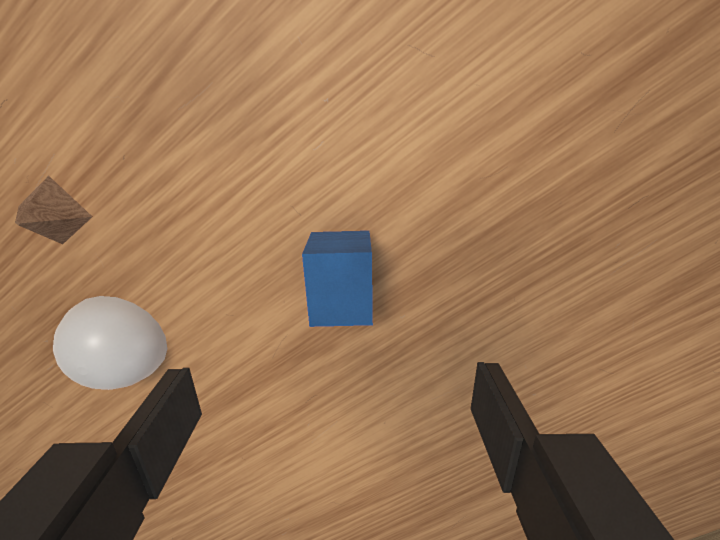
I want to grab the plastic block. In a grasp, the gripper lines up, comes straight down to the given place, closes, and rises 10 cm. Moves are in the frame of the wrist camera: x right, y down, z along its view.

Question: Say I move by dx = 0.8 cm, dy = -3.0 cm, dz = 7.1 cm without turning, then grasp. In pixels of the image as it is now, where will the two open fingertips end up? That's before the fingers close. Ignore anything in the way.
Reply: (269, 292) and (445, 289)

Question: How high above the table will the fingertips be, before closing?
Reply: 4.7 cm

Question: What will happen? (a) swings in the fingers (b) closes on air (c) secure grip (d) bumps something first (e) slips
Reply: b

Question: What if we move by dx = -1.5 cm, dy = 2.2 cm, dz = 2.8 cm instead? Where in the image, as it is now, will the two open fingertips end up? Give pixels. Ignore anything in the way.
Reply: (192, 417) and (417, 413)

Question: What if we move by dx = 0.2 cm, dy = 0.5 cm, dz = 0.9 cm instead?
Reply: (213, 395) and (471, 390)
